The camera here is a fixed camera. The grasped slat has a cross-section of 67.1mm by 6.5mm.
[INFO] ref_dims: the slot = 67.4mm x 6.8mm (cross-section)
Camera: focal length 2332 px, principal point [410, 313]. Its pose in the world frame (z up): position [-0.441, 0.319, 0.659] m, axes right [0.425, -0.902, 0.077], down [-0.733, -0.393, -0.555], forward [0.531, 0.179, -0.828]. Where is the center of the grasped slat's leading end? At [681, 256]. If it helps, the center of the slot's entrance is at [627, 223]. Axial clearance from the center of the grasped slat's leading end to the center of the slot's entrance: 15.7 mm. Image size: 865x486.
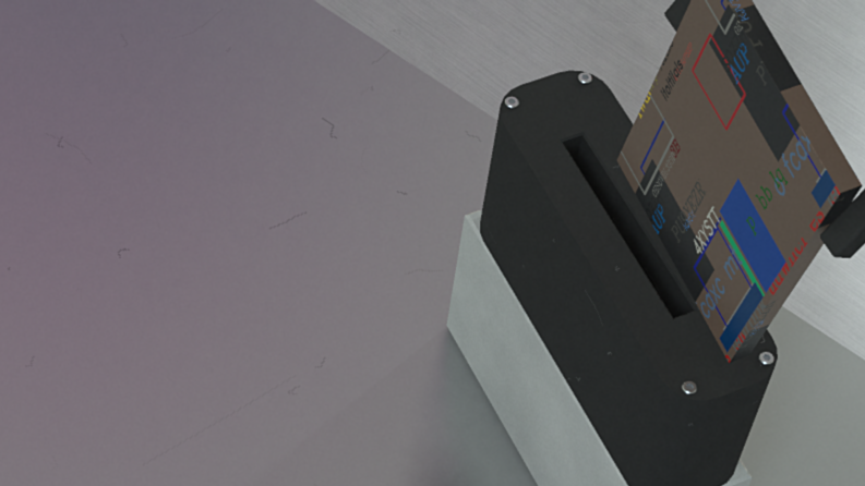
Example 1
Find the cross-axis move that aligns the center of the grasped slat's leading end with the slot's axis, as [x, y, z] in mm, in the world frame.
[15.1, 20.0, 0.0]
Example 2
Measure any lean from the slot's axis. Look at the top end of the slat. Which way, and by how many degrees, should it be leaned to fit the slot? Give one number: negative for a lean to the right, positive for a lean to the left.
+6°
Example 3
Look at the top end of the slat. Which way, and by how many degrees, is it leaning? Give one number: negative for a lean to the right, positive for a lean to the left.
-6°
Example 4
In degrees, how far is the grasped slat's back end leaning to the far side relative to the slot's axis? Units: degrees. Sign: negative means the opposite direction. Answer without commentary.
-6
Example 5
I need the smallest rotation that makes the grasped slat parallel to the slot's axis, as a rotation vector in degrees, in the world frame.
[-7, 5, 0]
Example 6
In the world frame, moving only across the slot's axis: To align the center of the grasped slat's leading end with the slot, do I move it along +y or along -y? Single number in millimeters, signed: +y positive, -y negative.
+20
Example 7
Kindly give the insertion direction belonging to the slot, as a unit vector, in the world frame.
[0.00, 0.00, -1.00]
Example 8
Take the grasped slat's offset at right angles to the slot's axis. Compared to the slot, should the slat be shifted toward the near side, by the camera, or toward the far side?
Toward the far side, 18 mm.
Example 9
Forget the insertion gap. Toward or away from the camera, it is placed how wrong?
Too much toward the camera
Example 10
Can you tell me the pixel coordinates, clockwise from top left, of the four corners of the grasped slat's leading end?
[616, 160], [636, 153], [749, 355], [728, 363]
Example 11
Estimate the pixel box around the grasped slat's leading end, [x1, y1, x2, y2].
[616, 153, 749, 363]
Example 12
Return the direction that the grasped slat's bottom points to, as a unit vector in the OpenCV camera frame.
[-0.15, 0.43, 0.89]
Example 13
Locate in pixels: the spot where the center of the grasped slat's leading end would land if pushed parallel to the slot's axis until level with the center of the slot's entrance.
[672, 288]
